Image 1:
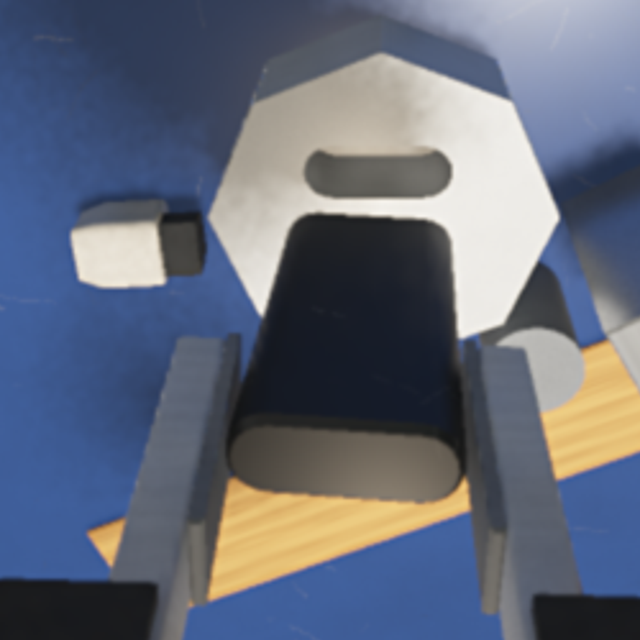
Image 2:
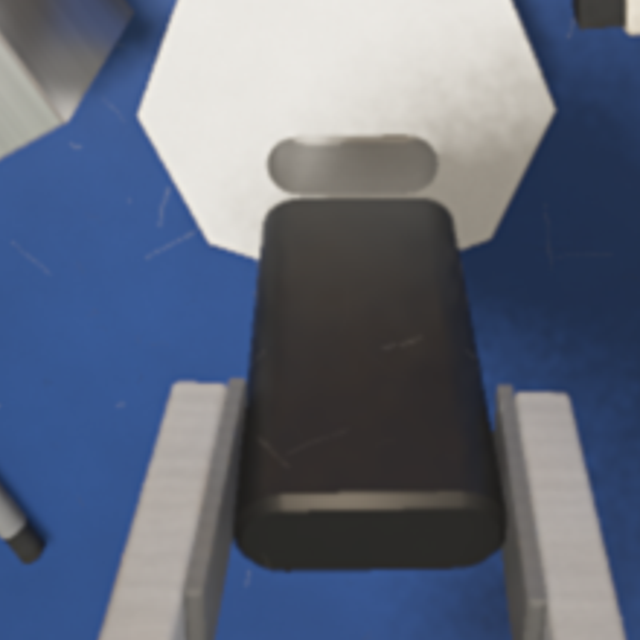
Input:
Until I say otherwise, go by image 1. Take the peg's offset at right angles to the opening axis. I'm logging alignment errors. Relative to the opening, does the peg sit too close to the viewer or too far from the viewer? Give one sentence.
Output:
It sits too far from the viewer.
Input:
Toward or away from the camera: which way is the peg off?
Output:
Away from the camera
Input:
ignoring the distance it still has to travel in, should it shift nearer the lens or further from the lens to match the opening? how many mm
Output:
nearer the lens, 2.1 mm
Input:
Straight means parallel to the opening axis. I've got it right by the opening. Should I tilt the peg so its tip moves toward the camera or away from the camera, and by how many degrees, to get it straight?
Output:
Tip toward the camera, 4°
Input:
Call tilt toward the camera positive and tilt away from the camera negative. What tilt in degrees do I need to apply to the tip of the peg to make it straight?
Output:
+4°
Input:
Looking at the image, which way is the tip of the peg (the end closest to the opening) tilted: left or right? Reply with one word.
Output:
right
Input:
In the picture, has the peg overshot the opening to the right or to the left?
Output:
It has overshot to the left.
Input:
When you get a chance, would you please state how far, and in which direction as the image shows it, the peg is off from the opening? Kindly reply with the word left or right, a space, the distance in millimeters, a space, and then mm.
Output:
left 1.5 mm
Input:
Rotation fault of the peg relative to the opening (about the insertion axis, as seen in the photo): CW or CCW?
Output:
CW
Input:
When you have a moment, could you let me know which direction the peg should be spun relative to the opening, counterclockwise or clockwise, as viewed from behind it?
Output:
Counterclockwise
